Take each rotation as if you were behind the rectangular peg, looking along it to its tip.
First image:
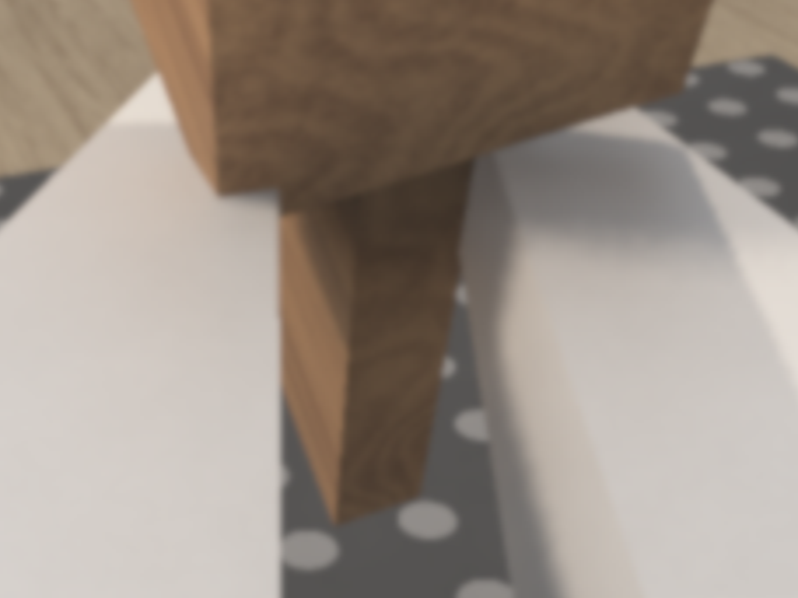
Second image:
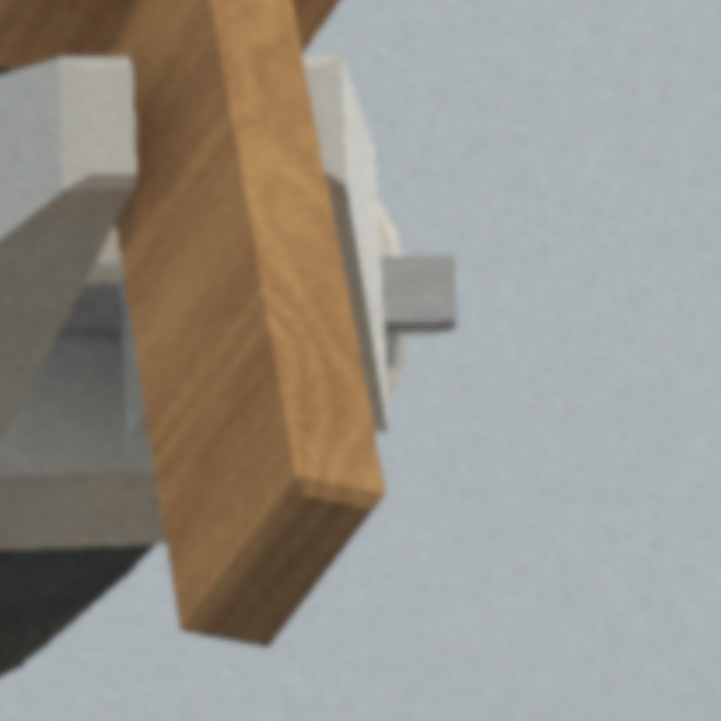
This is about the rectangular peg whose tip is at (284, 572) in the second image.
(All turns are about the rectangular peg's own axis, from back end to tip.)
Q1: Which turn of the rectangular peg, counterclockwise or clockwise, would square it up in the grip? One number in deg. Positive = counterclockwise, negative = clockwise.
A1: -19

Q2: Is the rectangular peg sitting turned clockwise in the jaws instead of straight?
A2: no
